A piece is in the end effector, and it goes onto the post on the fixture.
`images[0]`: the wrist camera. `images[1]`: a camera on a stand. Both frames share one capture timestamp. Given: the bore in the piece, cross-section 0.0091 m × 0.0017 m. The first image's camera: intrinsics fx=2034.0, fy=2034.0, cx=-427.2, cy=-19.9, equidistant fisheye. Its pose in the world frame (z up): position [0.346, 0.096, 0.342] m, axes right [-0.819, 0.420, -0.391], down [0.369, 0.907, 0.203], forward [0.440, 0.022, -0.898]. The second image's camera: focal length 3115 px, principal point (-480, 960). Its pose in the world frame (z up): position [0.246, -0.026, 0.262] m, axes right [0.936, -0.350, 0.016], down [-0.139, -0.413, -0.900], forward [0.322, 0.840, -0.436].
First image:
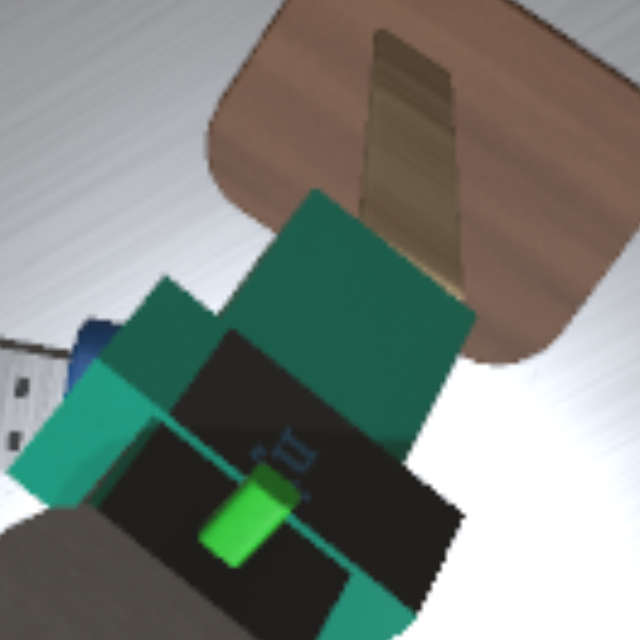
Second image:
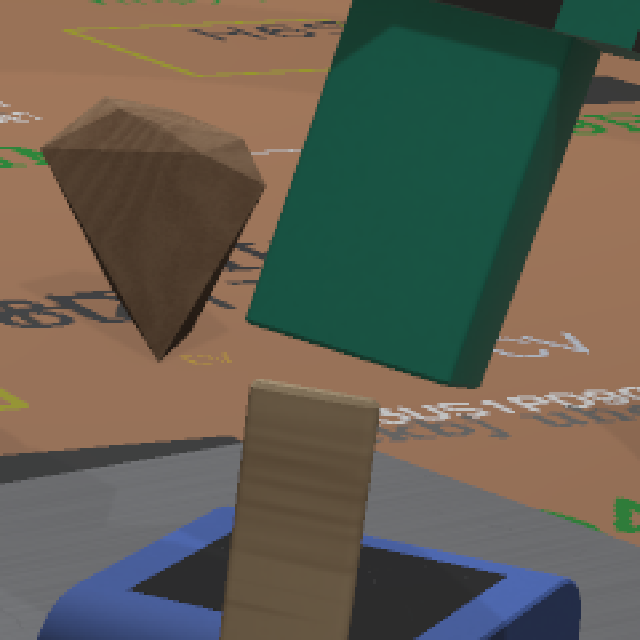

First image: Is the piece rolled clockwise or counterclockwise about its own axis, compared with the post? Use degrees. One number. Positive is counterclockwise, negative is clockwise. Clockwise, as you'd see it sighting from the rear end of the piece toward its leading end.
-2

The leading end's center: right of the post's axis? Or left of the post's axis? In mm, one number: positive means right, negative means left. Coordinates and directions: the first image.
-2.7

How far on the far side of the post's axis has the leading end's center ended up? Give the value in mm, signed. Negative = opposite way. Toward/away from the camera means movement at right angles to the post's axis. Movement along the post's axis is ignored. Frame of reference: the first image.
0.2

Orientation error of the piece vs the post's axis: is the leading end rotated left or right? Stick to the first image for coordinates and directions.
Right

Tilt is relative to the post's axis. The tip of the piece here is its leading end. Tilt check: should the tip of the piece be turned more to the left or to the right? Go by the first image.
left

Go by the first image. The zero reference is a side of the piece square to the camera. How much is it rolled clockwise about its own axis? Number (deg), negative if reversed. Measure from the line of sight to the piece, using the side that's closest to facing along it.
8

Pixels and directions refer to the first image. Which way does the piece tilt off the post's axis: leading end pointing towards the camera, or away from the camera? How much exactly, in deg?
Towards, 8 deg

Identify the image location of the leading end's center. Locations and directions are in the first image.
(370, 283)

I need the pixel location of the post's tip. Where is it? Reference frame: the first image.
(409, 270)

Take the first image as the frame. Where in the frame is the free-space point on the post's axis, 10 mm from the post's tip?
(407, 323)

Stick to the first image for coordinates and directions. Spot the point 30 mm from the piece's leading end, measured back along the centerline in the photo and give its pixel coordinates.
(219, 526)

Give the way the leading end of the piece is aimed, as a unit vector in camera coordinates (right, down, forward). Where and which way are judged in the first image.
[0.59, -0.33, 0.74]

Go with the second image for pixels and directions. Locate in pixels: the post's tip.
(315, 389)

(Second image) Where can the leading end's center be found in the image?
(360, 356)

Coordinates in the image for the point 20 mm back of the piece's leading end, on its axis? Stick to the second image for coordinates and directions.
(470, 44)

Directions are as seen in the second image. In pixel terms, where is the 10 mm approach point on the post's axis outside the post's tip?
(335, 235)

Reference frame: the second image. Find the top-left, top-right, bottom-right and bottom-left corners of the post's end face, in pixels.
(248, 381), (257, 376), (383, 398), (374, 403)

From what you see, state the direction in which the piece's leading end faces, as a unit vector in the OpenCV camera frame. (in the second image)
[-0.26, 0.92, 0.30]

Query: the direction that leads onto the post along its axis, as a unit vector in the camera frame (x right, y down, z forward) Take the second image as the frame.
[-0.02, 0.90, 0.44]

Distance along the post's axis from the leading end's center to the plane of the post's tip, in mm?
2.2 mm

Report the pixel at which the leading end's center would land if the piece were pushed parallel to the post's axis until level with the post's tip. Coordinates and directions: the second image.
(356, 390)

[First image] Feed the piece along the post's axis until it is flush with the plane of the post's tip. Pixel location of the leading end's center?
(370, 272)

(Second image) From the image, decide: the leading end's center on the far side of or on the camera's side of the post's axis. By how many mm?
Far side, 0.8 mm

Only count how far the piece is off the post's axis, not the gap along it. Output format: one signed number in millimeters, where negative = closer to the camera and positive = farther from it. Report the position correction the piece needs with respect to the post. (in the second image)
-0.8
